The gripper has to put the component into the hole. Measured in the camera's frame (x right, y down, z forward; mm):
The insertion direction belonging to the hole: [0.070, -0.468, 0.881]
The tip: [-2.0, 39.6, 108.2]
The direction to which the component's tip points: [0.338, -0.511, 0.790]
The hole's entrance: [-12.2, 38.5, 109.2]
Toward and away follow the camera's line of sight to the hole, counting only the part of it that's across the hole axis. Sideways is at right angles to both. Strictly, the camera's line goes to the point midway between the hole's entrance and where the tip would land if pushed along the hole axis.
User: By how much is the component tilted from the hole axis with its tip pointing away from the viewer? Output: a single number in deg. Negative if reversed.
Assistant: -7
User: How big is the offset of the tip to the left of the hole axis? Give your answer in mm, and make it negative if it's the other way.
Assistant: -10.3
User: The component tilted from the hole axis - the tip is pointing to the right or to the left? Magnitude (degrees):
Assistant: Right, 15°
